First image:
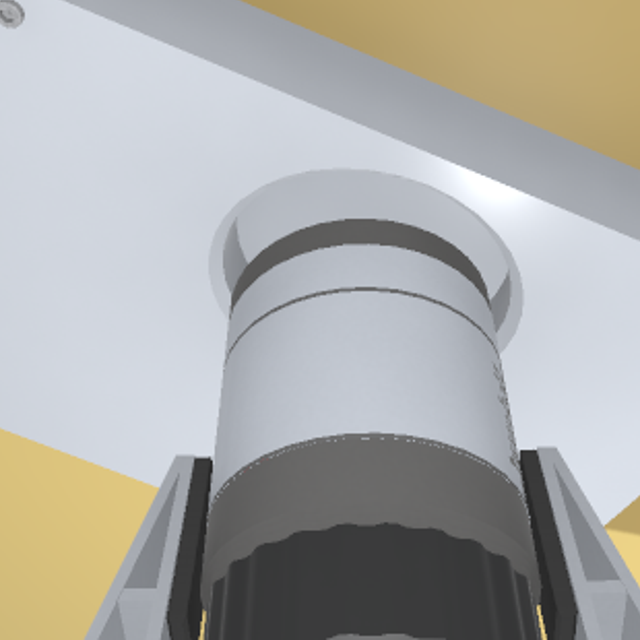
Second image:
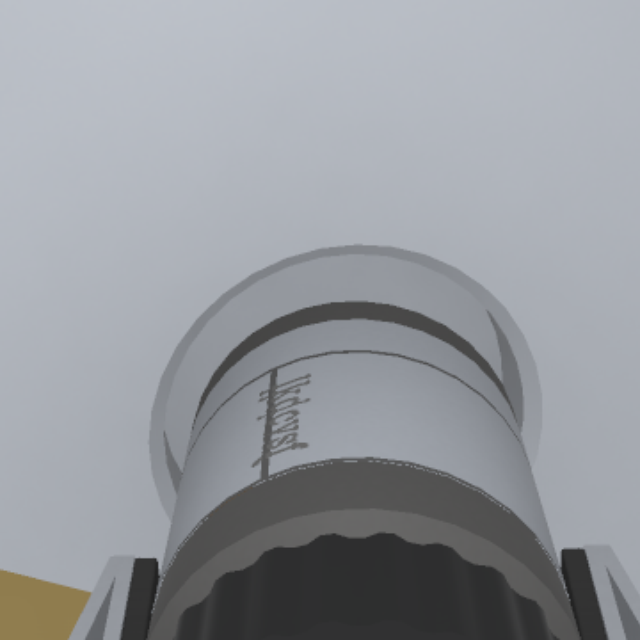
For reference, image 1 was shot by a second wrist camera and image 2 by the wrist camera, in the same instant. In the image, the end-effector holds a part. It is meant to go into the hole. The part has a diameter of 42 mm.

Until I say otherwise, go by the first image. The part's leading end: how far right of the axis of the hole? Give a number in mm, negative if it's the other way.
0
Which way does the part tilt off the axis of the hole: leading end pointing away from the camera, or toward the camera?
away
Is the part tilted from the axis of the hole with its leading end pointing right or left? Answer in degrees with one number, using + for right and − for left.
-9
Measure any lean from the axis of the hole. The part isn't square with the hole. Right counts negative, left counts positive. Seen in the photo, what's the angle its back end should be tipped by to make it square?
9°
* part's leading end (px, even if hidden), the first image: (359, 306)
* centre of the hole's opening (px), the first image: (361, 291)
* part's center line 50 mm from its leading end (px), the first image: (370, 608)
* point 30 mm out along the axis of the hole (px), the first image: (333, 444)
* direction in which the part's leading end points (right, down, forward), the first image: [0.01, -0.59, 0.80]
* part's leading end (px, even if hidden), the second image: (354, 445)
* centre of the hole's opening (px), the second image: (349, 433)
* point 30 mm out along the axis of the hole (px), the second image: (398, 565)
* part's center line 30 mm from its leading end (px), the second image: (359, 586)
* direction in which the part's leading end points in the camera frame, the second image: [0.03, -0.26, 0.96]
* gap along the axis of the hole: 3 mm
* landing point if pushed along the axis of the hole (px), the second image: (349, 433)
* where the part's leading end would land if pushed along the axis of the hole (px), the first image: (361, 291)
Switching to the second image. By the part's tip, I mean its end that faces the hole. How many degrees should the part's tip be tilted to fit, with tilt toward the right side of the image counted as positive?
-9°
